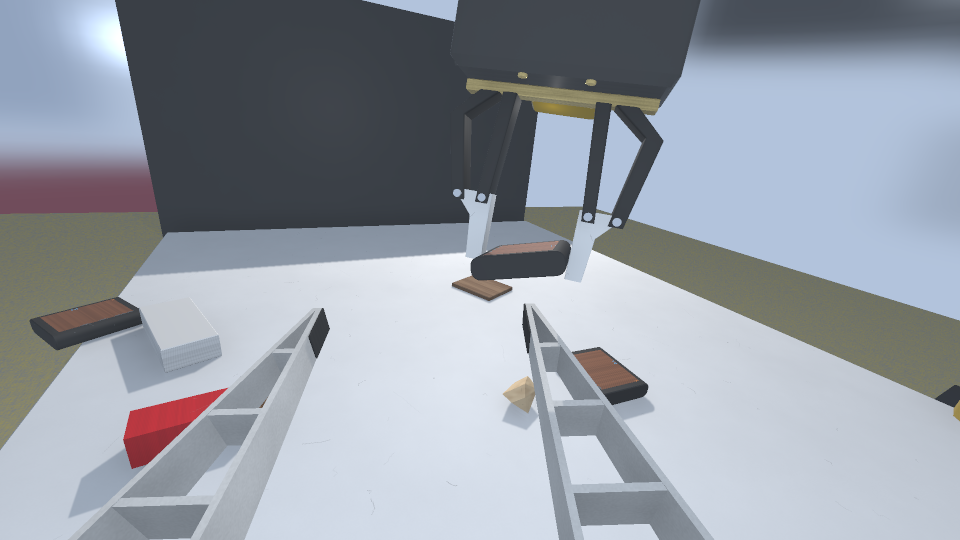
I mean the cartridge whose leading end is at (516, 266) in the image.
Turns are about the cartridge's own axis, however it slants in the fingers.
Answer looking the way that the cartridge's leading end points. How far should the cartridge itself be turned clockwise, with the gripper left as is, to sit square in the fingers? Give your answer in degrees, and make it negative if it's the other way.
-17
